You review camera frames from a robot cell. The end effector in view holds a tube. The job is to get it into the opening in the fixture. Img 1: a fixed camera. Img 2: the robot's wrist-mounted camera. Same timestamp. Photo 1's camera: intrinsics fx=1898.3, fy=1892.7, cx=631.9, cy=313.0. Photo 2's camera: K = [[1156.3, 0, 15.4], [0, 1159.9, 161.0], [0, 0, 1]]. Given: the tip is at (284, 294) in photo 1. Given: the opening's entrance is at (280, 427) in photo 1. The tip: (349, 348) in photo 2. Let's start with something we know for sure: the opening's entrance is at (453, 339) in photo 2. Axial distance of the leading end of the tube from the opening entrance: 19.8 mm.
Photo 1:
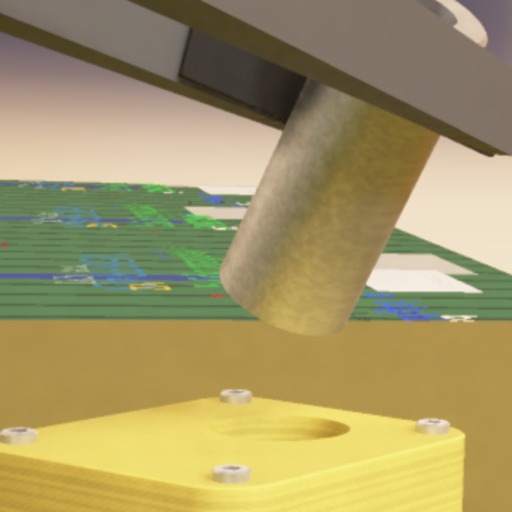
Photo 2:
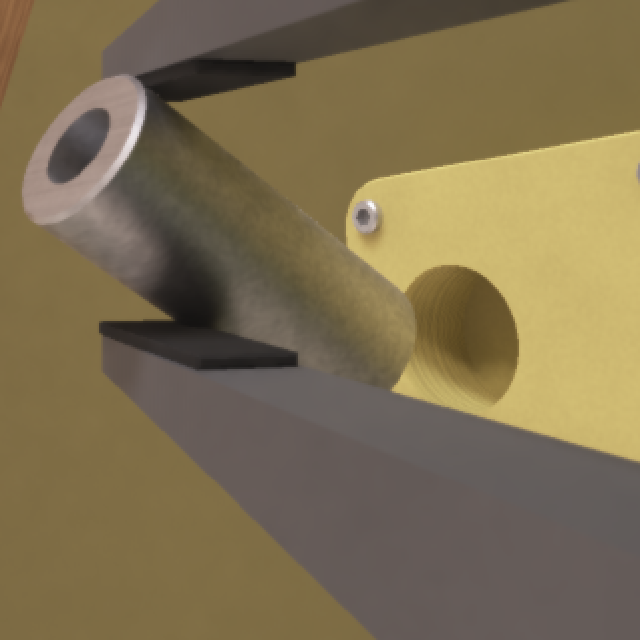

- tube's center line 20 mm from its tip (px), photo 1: (338, 182)
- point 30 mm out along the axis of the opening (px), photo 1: (285, 225)
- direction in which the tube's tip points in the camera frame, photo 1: [-0.46, 0.79, 0.40]
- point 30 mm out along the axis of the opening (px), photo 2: (292, 353)
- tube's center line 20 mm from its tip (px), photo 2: (248, 272)
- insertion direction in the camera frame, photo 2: [0.87, 0.02, 0.50]
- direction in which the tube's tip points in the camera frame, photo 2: [0.74, 0.53, 0.41]
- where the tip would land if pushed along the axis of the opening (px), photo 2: (453, 339)
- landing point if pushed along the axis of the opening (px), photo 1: (280, 427)
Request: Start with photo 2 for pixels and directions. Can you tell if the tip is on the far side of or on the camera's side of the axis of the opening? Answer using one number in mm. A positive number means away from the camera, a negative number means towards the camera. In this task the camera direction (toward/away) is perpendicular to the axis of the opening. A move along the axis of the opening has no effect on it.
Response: 0
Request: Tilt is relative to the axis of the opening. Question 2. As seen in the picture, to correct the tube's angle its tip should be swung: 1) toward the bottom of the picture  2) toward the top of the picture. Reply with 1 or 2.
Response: 2
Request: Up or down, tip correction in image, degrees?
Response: Up 30°
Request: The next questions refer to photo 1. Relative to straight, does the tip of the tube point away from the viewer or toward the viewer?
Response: away
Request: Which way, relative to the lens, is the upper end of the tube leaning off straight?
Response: Toward the lens
